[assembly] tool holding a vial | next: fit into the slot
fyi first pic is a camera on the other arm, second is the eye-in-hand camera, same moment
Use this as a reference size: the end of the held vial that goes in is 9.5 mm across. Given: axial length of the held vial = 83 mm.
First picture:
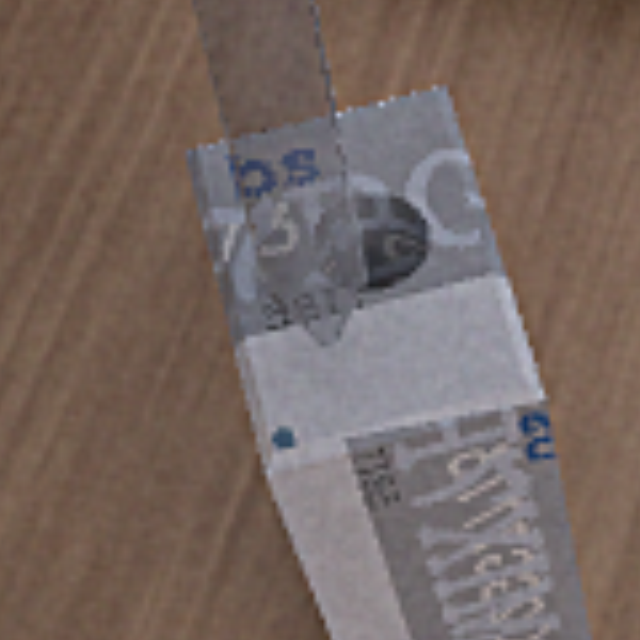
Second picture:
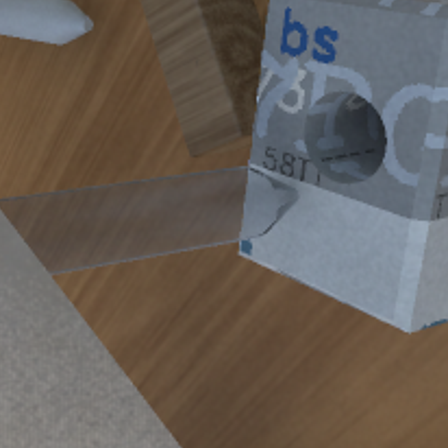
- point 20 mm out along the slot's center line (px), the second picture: (220, 159)
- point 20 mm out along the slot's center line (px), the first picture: (331, 103)
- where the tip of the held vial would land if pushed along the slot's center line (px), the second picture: (292, 195)
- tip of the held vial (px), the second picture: (290, 195)
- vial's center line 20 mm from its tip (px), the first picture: (295, 187)
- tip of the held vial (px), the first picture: (327, 335)
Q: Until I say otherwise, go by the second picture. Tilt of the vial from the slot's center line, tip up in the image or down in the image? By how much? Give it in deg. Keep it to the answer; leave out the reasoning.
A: 2° down
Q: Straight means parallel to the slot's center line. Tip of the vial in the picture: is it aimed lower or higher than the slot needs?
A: lower
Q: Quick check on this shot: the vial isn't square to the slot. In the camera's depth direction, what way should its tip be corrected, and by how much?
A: Toward the camera, 5°
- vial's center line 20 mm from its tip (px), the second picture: (182, 212)
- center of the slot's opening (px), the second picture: (343, 137)
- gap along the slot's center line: 0.3 mm
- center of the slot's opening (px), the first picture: (369, 242)
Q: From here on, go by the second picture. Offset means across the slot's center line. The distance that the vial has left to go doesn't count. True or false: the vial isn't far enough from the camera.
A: False
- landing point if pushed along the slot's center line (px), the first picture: (328, 337)
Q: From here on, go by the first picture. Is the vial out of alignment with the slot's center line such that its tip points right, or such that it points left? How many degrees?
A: 4° left
